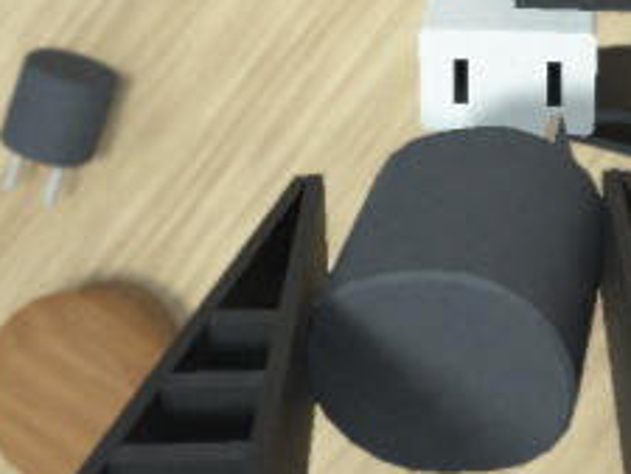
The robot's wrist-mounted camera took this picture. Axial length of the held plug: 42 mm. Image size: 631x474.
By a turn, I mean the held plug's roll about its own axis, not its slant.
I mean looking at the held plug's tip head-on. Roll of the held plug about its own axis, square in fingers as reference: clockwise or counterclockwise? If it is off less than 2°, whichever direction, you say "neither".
clockwise

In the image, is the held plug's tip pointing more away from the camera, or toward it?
away

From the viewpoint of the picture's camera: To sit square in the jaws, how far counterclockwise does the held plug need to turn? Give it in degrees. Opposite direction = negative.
-15

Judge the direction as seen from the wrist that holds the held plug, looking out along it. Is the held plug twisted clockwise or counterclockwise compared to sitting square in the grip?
counterclockwise
